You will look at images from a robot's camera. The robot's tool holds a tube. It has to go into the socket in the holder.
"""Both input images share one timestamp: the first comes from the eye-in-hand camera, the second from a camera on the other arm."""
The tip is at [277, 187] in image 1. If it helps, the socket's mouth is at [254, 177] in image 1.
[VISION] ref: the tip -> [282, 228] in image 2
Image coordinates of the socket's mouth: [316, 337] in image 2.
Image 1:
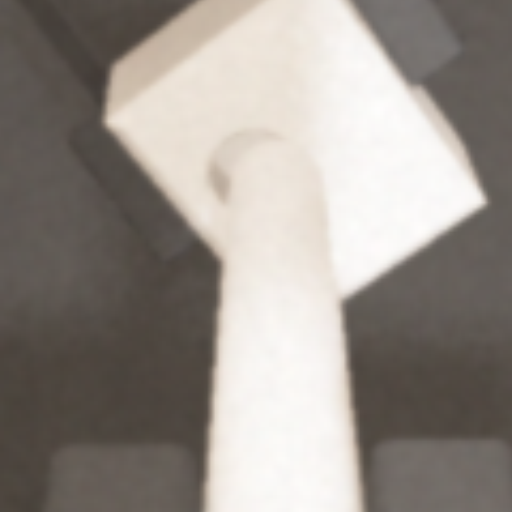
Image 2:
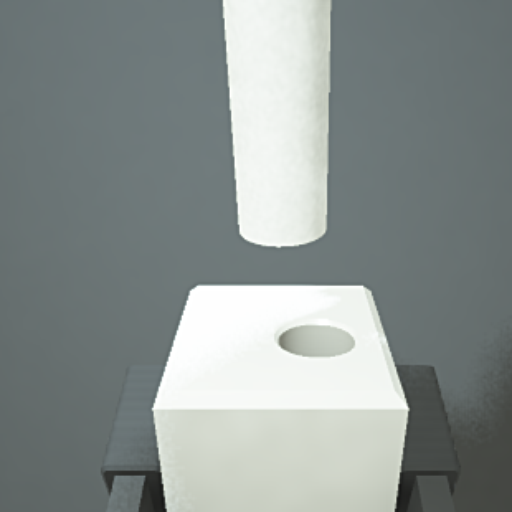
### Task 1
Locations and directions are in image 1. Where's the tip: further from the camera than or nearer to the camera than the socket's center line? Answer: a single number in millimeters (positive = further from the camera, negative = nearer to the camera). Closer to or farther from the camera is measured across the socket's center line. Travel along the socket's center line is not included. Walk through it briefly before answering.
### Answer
Image 1: tip at [277, 187], socket at [254, 177]
Image 2: tip at [282, 228], socket at [316, 337]
Let g be the gap along the axis, d the offset away from image 1's camera, and s the offset to the right in image 1
s ≈ 2.4 mm
In image 1 it looks 1.3 mm out along the axis: 0.37 g + 0.93 d - 0.02 s = 1.3
In image 2 it looks 12.7 mm out along the axis: 0.89 g + 0.4 d + 0.21 s = 12.7
Solving: g = 15.9 mm, d = -4.9 mm
So: -4.9
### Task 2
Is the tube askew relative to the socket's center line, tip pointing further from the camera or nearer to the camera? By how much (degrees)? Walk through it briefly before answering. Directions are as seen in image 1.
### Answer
If it were straight, the tube would be seen about 22° from end-on
It's seen about 17° from end-on
Its tail end leans 22 - 17 = 5° nearer to the camera, so its tip points further from the camera
So: Further, 5°
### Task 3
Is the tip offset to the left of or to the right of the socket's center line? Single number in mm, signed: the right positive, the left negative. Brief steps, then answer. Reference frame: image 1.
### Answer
Tip at [277, 187], socket at [254, 177]
Gap along the axis ≈ 15.9 mm
Pushed straight in, it lands at [272, 135]
Its miss has a component of 20.9 px to the right
Scale that way ≈ 8.57 px/mm
Offset = 20.9 / 8.57 = 2.4 mm
So: 2.4
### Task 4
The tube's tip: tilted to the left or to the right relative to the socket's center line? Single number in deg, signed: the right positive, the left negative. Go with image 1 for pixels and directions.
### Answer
2
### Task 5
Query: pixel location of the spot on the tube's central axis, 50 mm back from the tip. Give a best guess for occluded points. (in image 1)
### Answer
[281, 373]
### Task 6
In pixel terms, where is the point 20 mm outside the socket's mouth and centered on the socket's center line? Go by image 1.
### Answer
[260, 247]
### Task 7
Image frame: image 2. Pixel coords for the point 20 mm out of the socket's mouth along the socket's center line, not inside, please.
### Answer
[322, 186]
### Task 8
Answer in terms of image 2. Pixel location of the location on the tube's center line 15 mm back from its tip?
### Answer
[279, 89]
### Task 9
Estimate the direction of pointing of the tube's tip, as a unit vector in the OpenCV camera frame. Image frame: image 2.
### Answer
[0.03, 0.79, 0.61]
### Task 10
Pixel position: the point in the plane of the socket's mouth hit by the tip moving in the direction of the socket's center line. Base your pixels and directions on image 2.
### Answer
[282, 347]
